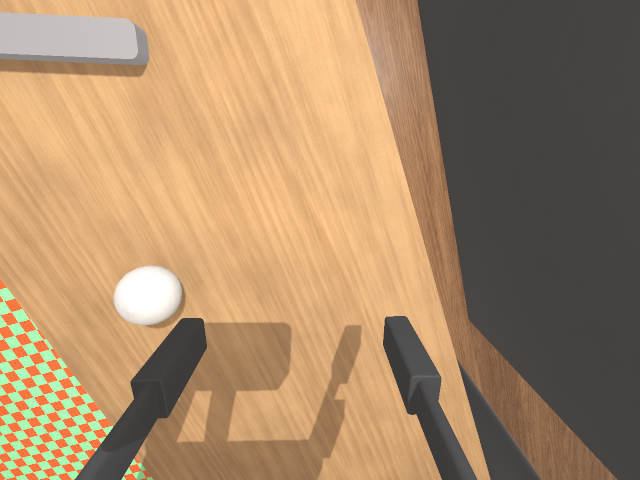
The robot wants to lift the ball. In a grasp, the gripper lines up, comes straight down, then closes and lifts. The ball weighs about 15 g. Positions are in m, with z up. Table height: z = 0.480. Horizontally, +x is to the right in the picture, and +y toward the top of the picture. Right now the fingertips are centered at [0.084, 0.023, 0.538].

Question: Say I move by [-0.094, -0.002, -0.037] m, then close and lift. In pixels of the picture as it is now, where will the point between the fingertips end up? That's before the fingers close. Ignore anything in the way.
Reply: [146, 301]

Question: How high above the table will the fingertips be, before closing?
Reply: 0.021 m

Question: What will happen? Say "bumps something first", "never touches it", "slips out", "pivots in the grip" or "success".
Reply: success

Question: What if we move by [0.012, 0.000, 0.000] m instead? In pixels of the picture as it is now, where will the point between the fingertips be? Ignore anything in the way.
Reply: [319, 331]

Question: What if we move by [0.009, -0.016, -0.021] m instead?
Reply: [314, 334]

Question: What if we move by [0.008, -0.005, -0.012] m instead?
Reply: [311, 327]
